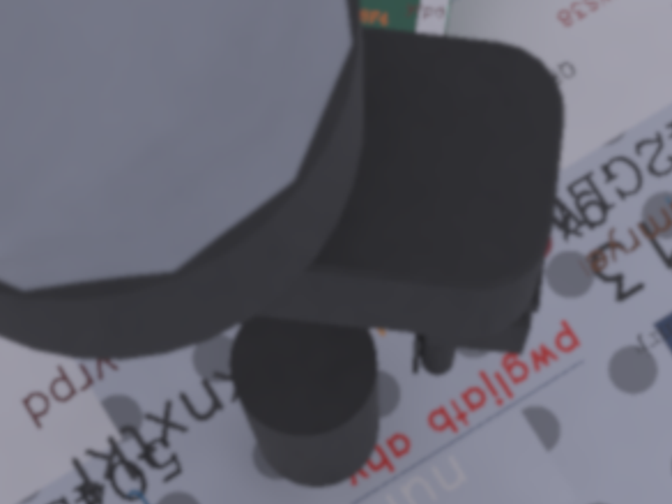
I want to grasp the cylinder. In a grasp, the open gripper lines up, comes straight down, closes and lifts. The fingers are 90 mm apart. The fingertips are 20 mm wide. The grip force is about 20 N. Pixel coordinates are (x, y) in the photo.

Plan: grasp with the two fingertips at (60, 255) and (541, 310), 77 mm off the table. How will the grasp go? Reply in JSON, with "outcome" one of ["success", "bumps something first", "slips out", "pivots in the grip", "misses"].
{"outcome": "misses"}
